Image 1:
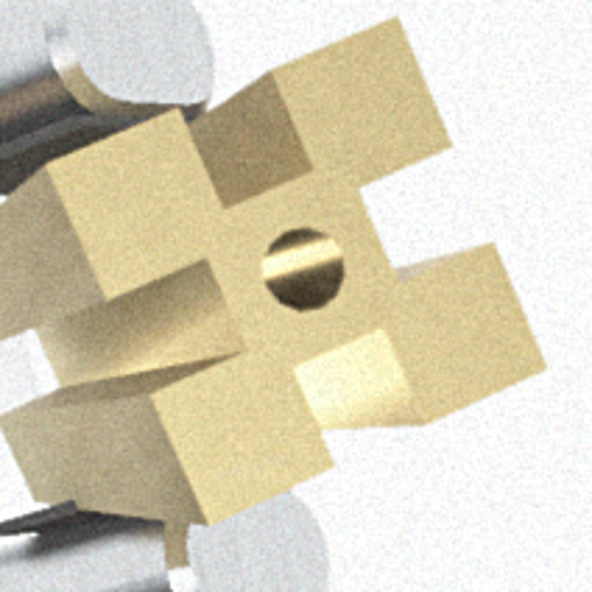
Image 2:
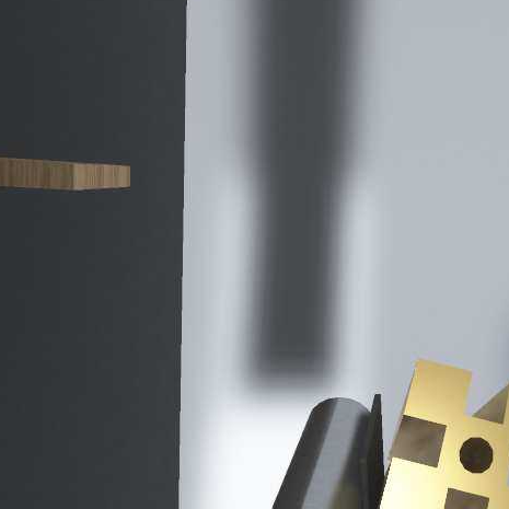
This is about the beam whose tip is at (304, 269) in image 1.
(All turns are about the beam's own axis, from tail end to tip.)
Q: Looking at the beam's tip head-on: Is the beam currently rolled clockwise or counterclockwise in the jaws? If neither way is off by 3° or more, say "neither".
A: counterclockwise

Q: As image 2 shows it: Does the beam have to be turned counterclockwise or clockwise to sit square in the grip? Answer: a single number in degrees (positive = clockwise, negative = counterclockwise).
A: -13

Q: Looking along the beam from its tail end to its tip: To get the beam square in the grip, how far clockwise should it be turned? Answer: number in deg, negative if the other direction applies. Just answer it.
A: -13

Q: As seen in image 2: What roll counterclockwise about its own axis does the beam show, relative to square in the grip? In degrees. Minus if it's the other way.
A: -13
